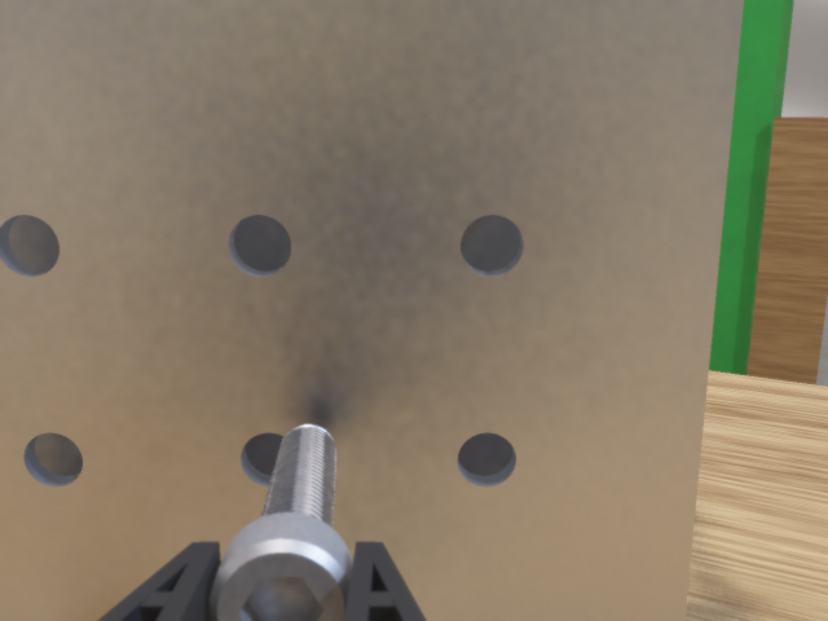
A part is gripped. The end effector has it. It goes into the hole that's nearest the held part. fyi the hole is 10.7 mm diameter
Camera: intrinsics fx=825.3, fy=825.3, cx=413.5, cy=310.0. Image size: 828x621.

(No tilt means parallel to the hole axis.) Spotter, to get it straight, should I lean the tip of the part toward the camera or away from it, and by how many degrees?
Toward the camera, 7°
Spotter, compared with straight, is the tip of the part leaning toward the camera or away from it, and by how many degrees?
Away from the camera, 7°
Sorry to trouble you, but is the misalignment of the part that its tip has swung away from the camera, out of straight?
Yes
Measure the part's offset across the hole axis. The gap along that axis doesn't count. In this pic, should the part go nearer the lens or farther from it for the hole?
Farther
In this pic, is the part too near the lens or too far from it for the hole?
Too near
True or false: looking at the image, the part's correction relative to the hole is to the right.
False
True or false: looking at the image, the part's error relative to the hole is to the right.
True
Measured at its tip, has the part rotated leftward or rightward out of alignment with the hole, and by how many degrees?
Leftward, 2°
